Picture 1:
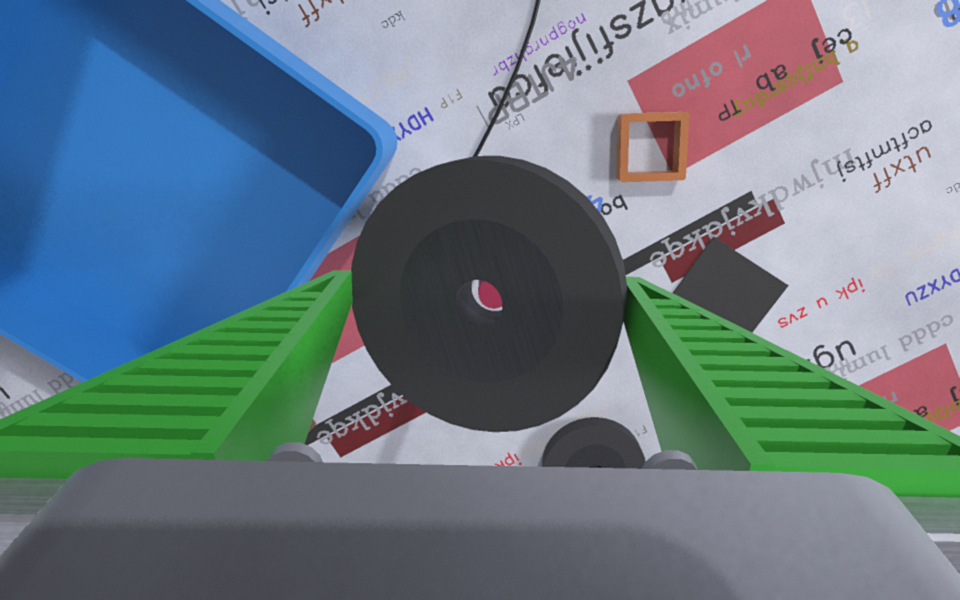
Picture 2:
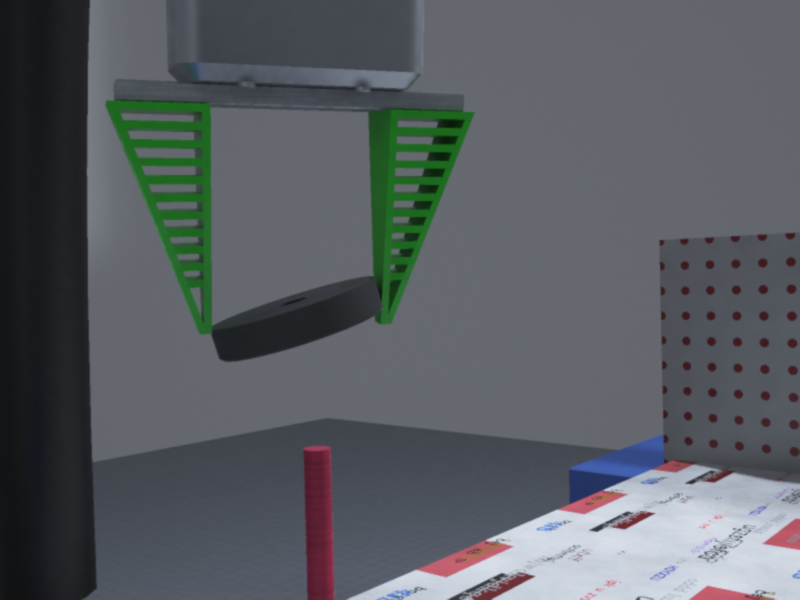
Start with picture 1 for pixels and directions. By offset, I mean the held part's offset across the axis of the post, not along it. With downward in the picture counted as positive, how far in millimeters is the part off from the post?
-11.1 mm
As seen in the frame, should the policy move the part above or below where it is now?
Below
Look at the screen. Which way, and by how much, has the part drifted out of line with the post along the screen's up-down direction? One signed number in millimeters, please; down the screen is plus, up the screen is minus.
-11.1 mm
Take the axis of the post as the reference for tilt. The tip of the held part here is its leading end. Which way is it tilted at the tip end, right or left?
right
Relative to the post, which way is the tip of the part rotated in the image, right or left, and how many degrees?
Right, 17 degrees
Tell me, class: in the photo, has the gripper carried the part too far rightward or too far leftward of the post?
It has carried it too far leftward.
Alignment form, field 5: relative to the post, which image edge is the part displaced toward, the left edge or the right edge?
Left edge
